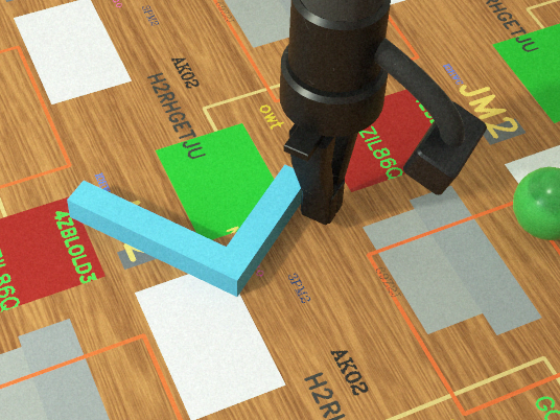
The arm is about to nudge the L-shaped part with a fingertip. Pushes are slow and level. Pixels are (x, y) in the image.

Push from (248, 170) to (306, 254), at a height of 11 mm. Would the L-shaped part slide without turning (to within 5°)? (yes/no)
no
